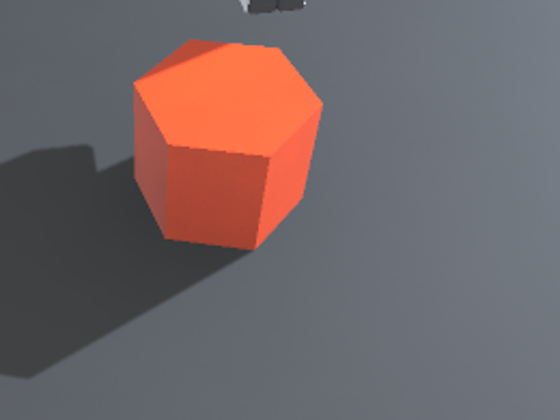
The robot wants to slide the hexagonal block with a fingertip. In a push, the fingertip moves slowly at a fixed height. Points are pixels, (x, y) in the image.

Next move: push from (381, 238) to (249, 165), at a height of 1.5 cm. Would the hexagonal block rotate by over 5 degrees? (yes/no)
no

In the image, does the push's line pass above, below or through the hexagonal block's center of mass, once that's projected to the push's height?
Through it

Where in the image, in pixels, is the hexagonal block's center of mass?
(221, 143)
